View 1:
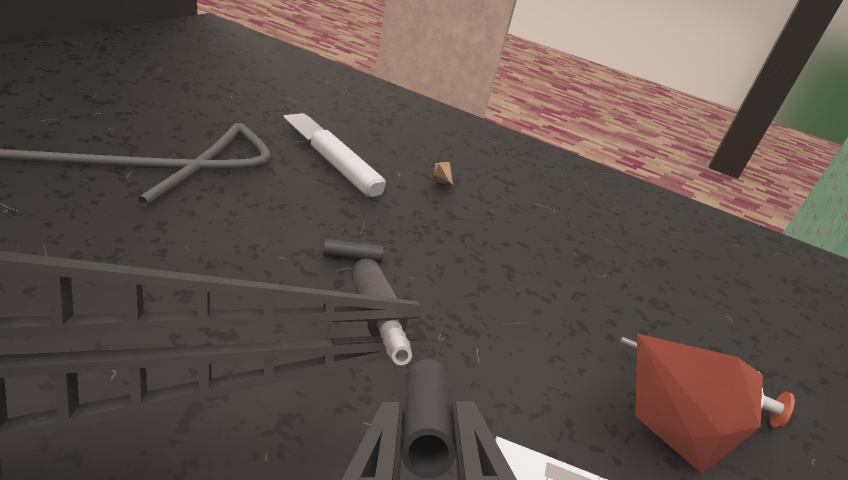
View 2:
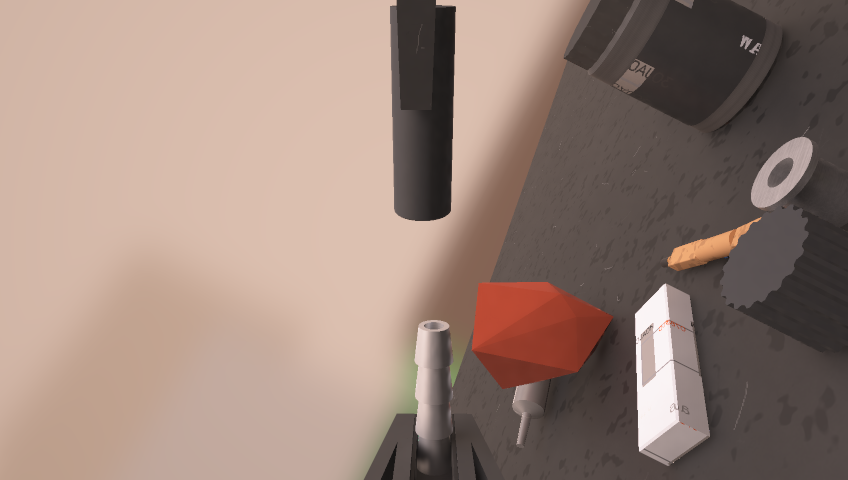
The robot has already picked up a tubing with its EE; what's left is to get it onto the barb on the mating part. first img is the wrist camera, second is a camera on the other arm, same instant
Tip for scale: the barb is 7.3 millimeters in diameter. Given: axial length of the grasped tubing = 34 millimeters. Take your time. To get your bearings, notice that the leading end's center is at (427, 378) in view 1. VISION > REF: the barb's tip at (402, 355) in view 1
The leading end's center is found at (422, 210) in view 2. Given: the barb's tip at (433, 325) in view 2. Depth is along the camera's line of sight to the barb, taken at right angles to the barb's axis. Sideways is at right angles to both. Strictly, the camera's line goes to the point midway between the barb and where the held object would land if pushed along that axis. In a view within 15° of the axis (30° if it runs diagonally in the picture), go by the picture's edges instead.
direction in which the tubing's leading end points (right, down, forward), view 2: [0.00, 0.91, 0.42]
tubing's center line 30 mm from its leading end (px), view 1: (428, 441)

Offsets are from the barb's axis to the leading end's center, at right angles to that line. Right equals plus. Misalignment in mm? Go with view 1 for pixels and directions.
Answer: 3.6 mm

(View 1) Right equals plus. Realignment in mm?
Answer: -3.6 mm
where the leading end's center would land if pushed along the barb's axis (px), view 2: (423, 319)
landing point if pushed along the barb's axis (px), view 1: (412, 348)
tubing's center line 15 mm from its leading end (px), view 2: (422, 128)

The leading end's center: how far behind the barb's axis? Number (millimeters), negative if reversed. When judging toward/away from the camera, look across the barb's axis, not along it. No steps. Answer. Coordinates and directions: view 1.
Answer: -0.5
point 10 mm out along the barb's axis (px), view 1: (407, 369)
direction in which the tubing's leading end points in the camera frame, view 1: [0.00, -0.17, 0.99]
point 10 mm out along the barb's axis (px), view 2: (433, 273)
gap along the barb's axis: 21.0 mm

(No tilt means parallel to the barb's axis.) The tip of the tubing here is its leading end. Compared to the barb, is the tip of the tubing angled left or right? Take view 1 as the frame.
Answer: Right.

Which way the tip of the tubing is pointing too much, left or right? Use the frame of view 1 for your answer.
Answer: It points too much to the right.
